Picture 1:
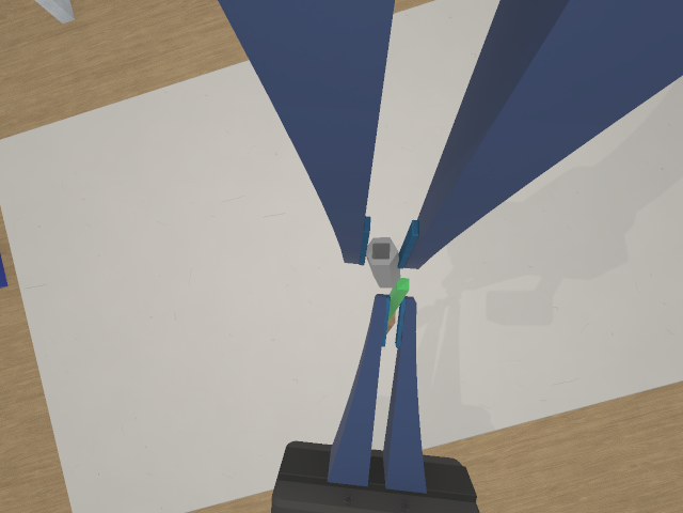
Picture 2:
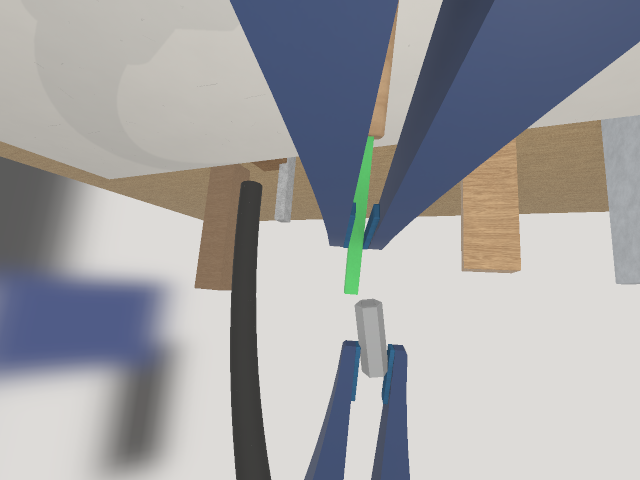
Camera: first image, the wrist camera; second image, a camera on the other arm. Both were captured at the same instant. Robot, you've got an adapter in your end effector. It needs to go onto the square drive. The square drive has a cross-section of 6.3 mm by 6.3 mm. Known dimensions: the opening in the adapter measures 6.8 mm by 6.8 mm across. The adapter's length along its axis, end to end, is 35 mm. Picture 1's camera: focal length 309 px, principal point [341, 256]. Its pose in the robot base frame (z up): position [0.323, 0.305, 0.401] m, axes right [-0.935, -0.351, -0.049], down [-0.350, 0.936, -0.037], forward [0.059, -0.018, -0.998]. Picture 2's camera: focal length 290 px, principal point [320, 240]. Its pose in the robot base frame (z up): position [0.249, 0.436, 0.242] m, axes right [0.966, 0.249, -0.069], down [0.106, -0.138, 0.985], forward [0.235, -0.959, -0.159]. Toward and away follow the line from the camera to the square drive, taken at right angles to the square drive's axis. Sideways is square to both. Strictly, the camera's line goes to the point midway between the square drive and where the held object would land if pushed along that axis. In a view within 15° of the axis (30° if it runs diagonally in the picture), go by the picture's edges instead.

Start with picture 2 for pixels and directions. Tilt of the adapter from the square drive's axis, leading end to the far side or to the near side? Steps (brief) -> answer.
Leading end at [368, 303]
30 mm back along its center line: [374, 361]
If it were straight, that would be at [362, 358]
The difference has a component of 1.8 px to the near side
At about 1.22 px/mm, that's 1.8 / 1.22 = 1.5 mm
Its back end leans asin(1.5 / 30) = 3° that way, so its leading end points to the far side
=> Far side

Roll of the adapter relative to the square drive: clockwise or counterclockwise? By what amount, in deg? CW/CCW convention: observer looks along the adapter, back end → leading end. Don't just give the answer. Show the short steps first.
Across its leading end, its midline runs from [355, 304] to [381, 301]
Matched to the square drive, that would run from [355, 304] to [381, 301]
So it's rolled about 0°
=> 0°
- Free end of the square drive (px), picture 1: [403, 283]
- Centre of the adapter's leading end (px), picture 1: [387, 276]
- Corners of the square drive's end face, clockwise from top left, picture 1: [396, 277], [409, 278], [409, 290], [396, 289]
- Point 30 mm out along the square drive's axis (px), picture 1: [416, 260]
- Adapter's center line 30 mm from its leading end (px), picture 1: [382, 255]
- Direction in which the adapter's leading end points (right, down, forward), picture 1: [0.20, 0.35, 0.92]
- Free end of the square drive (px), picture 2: [350, 291]
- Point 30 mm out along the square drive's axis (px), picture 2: [345, 348]
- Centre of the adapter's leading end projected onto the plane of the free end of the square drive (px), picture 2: [369, 292]
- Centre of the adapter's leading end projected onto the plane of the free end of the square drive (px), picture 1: [385, 280]

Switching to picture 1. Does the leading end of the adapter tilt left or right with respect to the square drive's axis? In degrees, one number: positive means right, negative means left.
9
